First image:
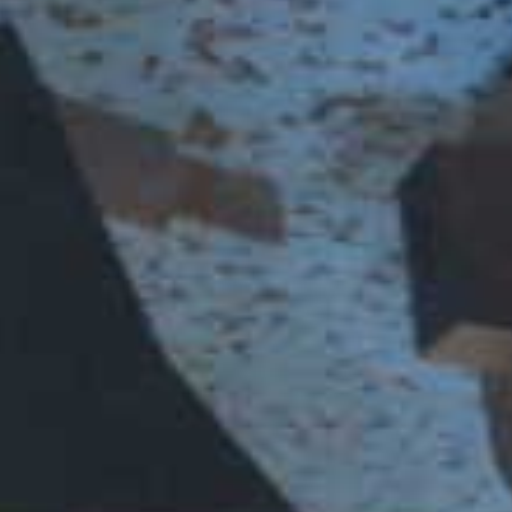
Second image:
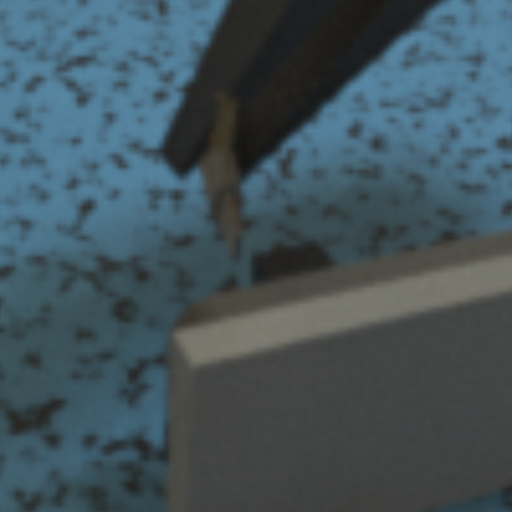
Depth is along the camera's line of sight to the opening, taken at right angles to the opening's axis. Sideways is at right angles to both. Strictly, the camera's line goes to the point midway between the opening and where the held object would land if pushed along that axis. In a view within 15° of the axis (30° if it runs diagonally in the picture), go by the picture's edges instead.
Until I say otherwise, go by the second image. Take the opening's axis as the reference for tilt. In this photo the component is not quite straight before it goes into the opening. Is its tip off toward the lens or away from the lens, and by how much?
Toward the lens, 9°

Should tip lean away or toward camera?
away

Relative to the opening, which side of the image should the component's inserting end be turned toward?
Right

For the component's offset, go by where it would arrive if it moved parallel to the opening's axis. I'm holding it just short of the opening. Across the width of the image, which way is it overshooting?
To the left.
